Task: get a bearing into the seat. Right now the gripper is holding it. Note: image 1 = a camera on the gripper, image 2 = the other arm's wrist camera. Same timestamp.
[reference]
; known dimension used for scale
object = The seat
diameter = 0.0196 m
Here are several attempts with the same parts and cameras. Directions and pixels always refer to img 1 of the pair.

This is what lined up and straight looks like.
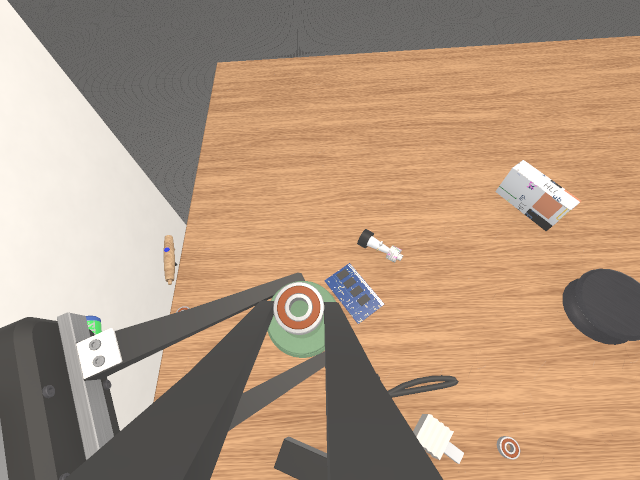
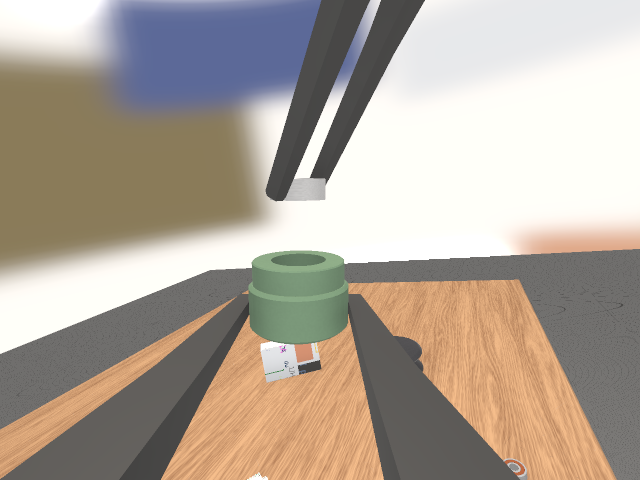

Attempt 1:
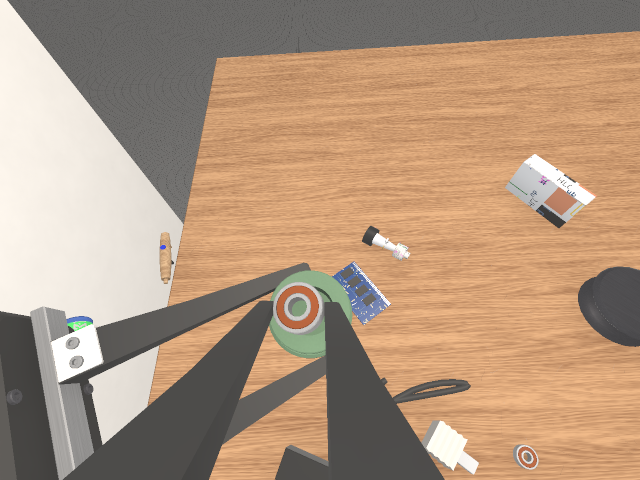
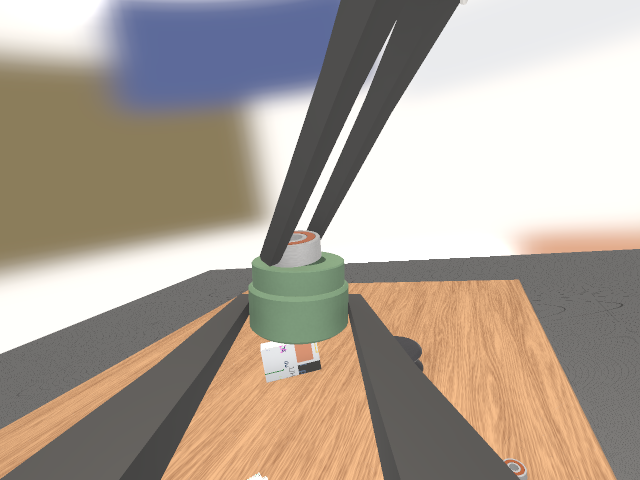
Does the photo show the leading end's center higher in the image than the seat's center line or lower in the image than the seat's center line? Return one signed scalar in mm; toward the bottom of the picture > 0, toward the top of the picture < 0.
0.1
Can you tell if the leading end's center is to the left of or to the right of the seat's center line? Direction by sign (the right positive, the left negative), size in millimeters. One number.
-3.4
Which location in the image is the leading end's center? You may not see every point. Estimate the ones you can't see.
(300, 309)
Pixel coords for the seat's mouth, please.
(309, 310)
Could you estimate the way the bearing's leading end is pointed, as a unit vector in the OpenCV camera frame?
[0.14, 0.35, 0.92]

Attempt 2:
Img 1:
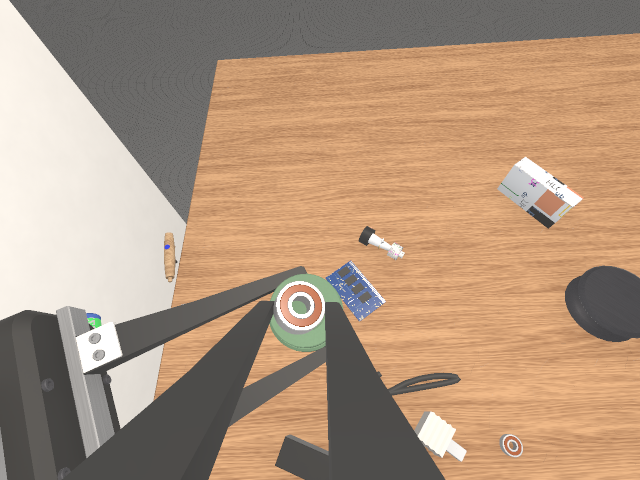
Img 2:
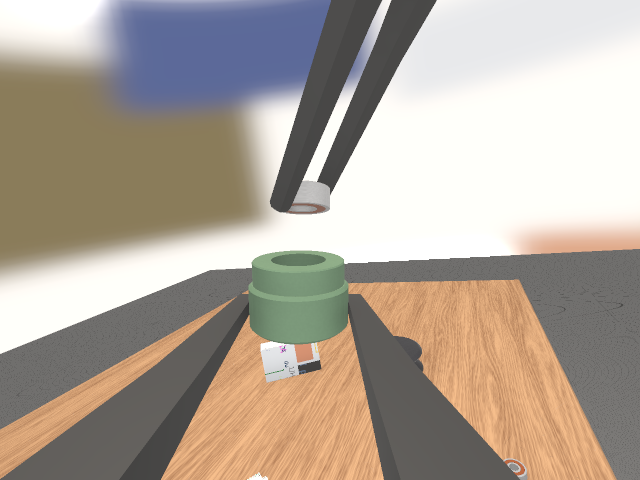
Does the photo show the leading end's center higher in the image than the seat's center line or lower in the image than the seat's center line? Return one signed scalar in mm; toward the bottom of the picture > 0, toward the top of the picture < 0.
2.7
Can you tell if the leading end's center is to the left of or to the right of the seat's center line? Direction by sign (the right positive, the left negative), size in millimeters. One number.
-2.3
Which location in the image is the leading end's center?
(297, 309)
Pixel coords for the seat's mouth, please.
(305, 309)
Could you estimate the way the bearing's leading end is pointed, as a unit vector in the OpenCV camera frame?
[-0.26, 0.44, 0.86]
